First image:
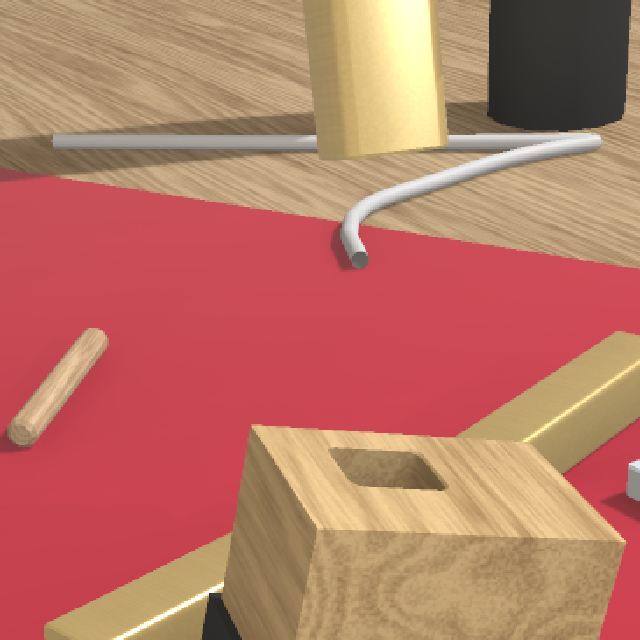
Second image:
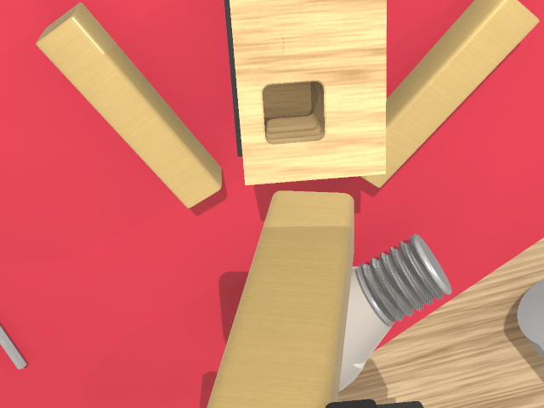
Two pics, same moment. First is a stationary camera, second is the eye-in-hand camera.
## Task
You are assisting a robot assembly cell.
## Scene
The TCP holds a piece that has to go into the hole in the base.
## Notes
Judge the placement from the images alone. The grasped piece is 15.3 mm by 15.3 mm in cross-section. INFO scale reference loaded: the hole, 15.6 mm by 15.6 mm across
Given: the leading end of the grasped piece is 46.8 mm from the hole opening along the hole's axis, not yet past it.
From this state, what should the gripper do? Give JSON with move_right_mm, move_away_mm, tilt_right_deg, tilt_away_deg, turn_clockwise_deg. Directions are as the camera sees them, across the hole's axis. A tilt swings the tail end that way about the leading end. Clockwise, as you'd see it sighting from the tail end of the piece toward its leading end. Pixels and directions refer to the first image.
{"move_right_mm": 9.7, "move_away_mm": 2.5, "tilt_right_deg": 17, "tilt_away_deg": -9, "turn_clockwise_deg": 0}
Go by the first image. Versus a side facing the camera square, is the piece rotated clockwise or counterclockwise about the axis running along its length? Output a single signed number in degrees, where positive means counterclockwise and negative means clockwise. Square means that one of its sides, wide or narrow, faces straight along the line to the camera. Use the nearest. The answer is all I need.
+19
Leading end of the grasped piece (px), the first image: (382, 154)
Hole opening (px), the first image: (386, 466)
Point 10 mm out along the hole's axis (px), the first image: (399, 406)
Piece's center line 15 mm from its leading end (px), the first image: (372, 42)
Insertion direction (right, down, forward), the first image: [-0.17, 0.88, 0.45]
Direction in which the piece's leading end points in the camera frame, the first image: [0.11, 0.95, 0.29]
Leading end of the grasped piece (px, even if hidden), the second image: (314, 223)
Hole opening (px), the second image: (294, 113)
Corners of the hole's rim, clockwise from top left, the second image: (261, 85), (323, 81), (325, 140), (266, 145)
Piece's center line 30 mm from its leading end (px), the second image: (290, 341)
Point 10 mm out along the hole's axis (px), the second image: (298, 123)
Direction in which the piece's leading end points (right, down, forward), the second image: [0.18, -0.57, 0.80]
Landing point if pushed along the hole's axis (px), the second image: (291, 151)
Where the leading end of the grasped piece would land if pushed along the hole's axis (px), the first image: (323, 460)
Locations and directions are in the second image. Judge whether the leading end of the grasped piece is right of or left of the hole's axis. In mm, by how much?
Left, 4 mm
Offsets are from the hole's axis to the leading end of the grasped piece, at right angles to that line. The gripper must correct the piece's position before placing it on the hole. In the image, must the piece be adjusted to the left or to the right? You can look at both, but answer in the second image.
To the right
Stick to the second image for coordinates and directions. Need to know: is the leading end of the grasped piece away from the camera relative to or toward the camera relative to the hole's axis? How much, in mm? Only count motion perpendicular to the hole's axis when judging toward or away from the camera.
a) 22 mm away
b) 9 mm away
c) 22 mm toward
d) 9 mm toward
b
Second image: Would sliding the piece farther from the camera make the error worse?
Yes
